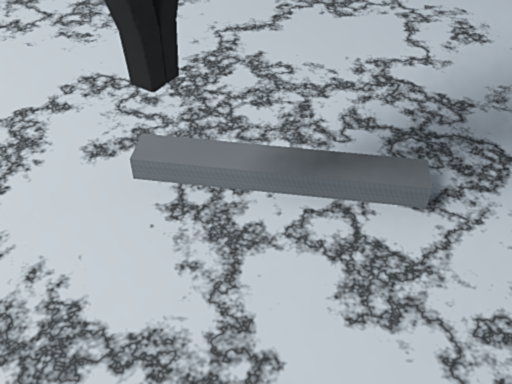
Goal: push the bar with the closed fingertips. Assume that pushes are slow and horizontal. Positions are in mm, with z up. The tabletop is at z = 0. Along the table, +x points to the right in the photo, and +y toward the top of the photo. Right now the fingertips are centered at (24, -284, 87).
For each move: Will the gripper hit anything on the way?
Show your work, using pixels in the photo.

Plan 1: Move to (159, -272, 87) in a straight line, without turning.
Path of the gripper's tip: (155, 79) to (457, 68)
Height above the table: 87 mm to 87 mm
Nothing is in the way.
Answer: No.
